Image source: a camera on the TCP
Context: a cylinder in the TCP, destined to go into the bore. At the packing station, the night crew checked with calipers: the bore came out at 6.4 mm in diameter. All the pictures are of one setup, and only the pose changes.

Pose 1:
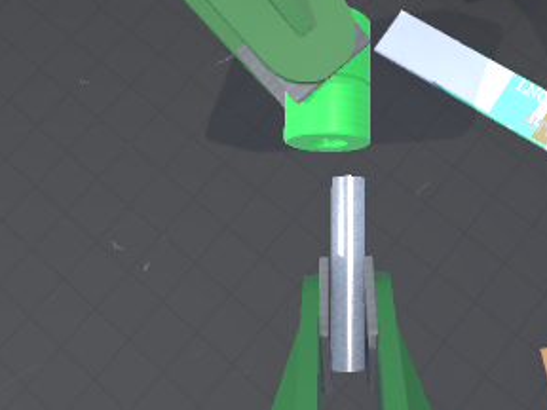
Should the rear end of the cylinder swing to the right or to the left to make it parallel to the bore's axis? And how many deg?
0.0°
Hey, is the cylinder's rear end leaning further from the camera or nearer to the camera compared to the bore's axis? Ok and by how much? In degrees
0.0°
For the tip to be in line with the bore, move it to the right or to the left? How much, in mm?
4 mm left
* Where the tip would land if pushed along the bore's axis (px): (348, 146)

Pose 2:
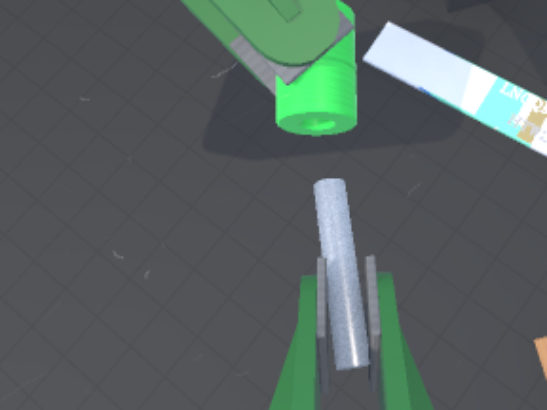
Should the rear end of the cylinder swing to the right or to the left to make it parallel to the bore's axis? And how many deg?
5.8° left
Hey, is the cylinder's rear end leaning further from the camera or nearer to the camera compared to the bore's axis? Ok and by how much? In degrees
10.9° nearer
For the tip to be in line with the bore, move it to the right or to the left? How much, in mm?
2 mm left
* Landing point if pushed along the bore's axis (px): (328, 125)

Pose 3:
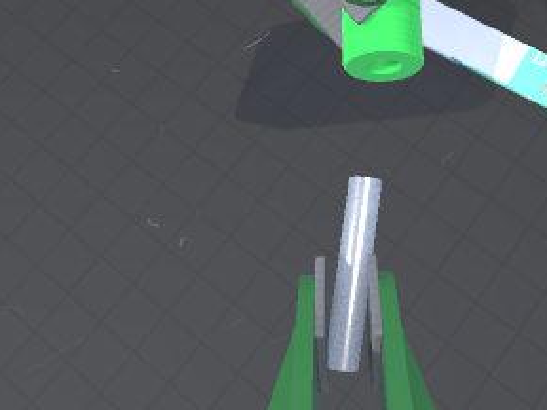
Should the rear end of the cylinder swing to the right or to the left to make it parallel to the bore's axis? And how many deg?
9.0° right
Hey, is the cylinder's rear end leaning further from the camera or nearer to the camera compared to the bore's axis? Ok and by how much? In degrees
1.1° further
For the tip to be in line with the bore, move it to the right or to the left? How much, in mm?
4 mm right
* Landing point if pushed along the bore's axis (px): (361, 64)
